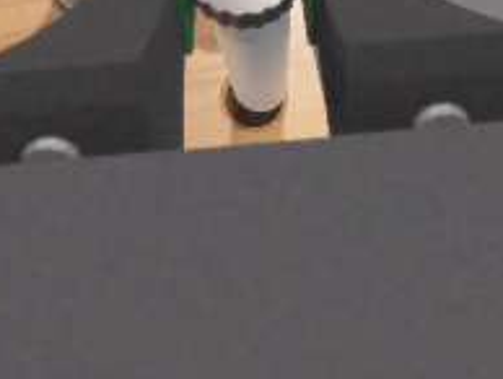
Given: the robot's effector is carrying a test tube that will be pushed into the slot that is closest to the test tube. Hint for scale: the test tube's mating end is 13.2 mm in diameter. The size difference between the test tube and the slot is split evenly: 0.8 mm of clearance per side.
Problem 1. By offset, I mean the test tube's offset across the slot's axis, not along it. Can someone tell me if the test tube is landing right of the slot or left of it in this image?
It's landing right of it.
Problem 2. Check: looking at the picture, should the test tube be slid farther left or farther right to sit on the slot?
Farther left
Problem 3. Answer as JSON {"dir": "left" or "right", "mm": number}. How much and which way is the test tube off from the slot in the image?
{"dir": "right", "mm": 2.0}
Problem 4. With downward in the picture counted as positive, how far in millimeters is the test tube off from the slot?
-1.3 mm
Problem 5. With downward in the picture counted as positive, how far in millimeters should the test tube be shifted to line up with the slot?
+1.3 mm
